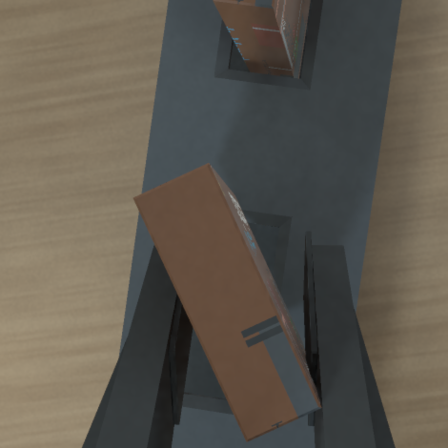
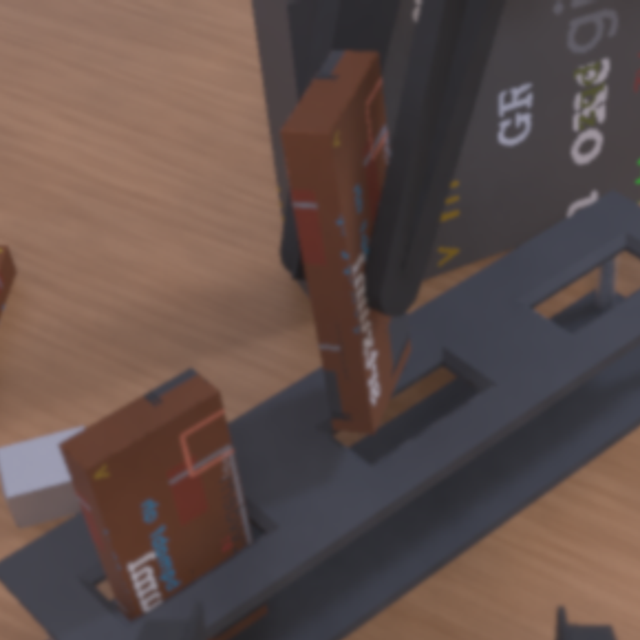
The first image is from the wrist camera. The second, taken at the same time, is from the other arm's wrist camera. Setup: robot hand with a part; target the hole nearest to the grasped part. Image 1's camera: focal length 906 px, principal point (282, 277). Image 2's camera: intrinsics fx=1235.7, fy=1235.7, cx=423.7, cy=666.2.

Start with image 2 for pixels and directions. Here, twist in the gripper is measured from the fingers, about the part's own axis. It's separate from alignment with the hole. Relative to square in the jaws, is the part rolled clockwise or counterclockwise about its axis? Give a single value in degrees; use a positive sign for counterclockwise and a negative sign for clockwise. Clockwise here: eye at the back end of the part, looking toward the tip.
+25
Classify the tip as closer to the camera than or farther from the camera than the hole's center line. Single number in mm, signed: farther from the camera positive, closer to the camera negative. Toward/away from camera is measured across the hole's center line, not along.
-1.6
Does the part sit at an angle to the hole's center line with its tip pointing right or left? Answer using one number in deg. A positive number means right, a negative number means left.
+3
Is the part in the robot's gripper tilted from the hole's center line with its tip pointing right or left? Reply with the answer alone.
right
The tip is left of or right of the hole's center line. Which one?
left
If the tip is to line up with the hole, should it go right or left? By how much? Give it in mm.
6.6 mm right
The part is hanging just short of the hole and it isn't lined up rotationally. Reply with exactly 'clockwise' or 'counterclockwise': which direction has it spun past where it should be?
counterclockwise
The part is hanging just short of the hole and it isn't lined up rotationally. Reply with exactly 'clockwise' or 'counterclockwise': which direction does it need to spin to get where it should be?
clockwise
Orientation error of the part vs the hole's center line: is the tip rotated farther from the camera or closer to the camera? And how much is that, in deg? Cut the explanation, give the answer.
4° closer
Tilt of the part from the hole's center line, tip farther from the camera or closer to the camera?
closer
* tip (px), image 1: (246, 279)
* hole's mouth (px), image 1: (229, 311)
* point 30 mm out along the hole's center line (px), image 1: (201, 324)
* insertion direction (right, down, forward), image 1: [0.07, -0.02, 1.00]
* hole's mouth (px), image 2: (407, 405)
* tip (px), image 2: (373, 389)
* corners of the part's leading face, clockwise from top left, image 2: (373, 347), (411, 350), (374, 435), (333, 431)
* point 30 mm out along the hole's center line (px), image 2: (400, 283)
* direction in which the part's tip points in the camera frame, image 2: [0.08, 0.63, 0.77]
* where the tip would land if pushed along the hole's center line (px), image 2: (375, 413)
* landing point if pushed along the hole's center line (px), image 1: (250, 278)
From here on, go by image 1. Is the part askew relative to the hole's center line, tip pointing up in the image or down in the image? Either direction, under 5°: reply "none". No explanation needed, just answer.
none
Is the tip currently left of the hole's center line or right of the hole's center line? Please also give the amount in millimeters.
3.7 mm right
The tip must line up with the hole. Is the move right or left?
left
